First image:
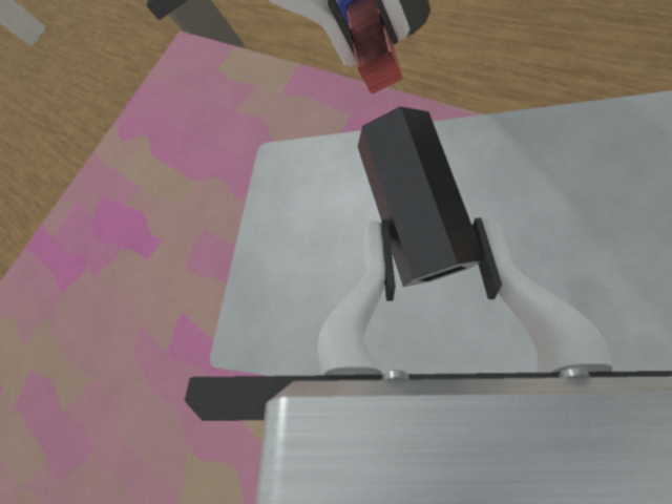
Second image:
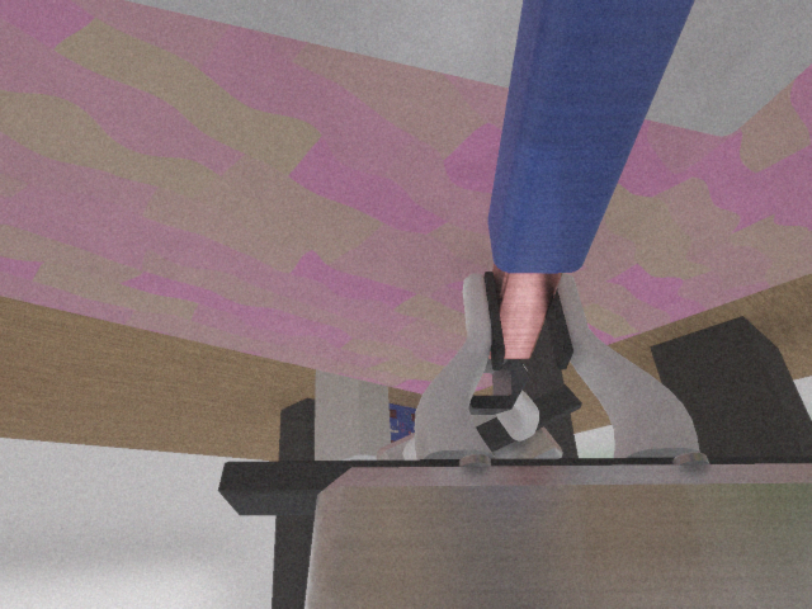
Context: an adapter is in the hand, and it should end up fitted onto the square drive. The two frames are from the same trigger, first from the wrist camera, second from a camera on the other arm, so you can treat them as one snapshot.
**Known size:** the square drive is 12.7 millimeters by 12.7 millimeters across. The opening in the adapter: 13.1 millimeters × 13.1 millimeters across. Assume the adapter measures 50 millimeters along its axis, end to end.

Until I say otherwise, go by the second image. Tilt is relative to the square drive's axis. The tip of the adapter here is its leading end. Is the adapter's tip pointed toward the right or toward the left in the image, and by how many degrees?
Toward the right, 5°

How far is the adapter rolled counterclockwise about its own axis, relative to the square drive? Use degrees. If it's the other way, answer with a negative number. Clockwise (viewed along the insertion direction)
2

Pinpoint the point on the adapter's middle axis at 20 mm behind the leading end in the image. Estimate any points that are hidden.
[484, 381]

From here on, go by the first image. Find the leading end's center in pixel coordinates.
[391, 128]

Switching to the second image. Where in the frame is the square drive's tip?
[506, 339]

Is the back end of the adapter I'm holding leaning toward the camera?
No.

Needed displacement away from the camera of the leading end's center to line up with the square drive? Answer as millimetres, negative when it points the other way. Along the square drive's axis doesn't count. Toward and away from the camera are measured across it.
-1.4

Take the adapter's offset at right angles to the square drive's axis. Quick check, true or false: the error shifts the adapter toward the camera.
False

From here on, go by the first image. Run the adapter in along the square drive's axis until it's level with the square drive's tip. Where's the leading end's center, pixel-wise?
[380, 78]

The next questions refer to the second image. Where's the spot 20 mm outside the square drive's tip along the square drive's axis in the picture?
[497, 371]

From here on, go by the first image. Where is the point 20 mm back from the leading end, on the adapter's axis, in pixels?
[411, 184]

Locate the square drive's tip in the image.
[380, 73]

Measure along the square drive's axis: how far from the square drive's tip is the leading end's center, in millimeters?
26.0 mm

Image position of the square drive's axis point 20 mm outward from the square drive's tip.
[389, 111]

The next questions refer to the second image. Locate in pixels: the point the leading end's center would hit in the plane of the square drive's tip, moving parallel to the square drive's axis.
[502, 333]

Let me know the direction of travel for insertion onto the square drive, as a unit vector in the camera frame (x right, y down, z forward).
[-0.02, -0.58, -0.81]

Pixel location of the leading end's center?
[491, 375]
